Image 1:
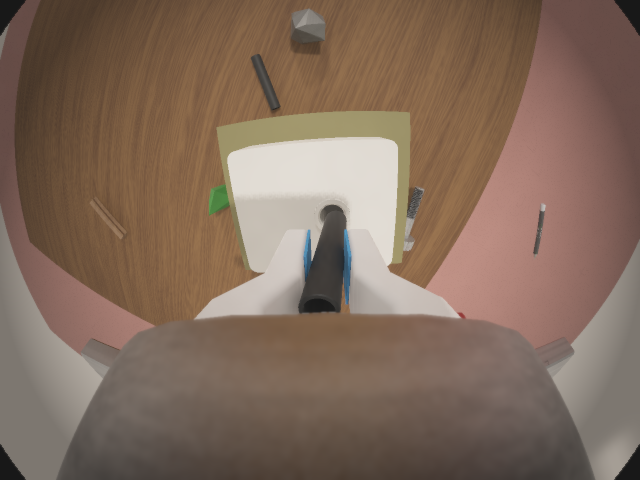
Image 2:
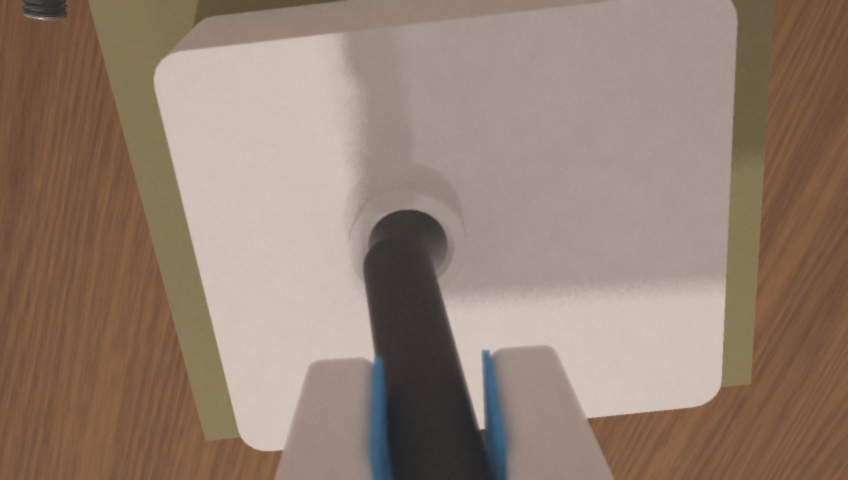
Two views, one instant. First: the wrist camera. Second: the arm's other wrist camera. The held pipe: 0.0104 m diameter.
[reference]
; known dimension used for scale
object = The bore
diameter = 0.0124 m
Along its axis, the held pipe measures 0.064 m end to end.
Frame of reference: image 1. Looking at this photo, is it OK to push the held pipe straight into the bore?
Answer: No. Tilt the held pipe's rear end 5° right and 4° away from the camera, pivoting on its tip. Shift the held pipe 1.6 mm left. Then slide it straight in.
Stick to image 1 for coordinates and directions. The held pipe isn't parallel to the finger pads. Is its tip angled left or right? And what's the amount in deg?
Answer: Right, 6°
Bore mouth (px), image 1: [332, 216]
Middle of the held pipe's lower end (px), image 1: [335, 221]
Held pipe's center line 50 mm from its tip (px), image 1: [325, 280]
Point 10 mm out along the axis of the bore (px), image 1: [332, 225]
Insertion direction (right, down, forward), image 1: [0.02, -0.47, 0.88]
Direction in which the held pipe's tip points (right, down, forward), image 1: [0.12, -0.41, 0.90]
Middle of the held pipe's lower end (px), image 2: [397, 266]
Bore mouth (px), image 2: [408, 248]
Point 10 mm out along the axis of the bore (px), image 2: [408, 278]
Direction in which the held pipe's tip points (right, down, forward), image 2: [-0.12, -0.47, 0.87]
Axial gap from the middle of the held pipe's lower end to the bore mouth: 5.6 mm
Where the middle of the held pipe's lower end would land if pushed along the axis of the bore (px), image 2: [397, 250]
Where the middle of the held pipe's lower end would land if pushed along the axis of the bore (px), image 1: [335, 216]
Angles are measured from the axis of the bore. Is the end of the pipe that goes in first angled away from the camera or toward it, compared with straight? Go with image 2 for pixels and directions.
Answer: toward
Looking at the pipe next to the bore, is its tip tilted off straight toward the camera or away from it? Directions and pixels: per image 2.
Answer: Its tip is tilted off toward the camera.
